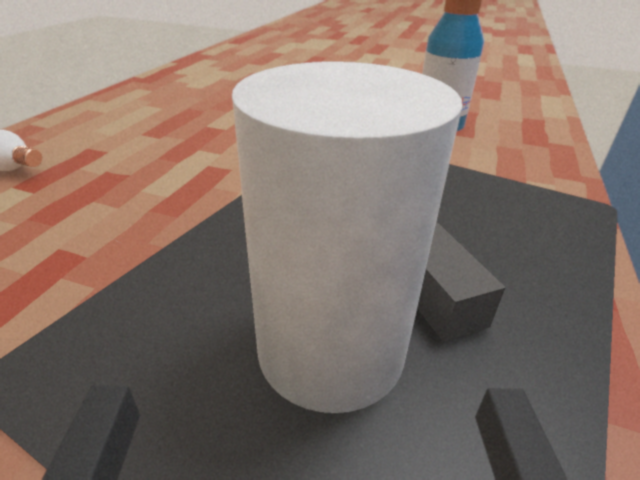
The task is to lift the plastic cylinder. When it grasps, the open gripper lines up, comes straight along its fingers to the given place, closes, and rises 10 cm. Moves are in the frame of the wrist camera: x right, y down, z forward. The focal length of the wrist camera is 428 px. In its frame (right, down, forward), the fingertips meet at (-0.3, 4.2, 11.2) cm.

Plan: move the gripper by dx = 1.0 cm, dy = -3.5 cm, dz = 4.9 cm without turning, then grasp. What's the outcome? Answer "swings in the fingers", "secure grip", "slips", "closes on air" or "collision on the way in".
secure grip

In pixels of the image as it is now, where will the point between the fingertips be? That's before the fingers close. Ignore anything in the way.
(338, 259)

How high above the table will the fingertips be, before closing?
5.8 cm

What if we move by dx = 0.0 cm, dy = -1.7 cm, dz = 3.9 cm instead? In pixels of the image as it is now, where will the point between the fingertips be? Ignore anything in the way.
(311, 311)

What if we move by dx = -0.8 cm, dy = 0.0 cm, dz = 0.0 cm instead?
(279, 402)

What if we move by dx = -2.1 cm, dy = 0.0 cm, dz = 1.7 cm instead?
(240, 381)

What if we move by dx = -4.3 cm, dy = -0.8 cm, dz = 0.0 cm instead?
(144, 373)
